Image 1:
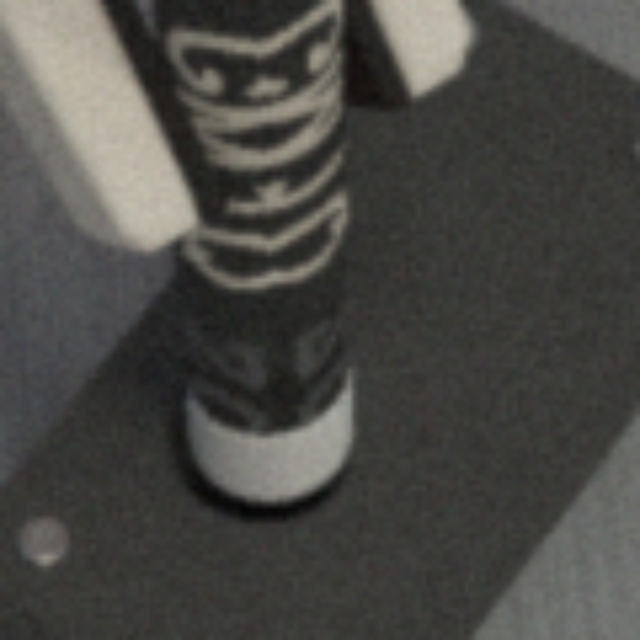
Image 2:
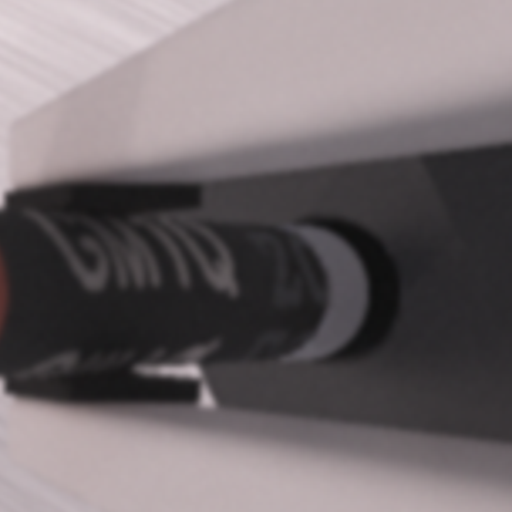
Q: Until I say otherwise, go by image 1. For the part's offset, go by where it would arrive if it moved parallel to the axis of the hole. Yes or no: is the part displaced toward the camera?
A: Yes
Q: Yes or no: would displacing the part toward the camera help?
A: No
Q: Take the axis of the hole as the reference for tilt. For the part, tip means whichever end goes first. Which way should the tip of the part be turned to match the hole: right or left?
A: Left
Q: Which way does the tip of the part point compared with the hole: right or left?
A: Right
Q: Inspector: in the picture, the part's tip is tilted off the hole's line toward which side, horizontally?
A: Right
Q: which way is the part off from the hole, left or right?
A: right
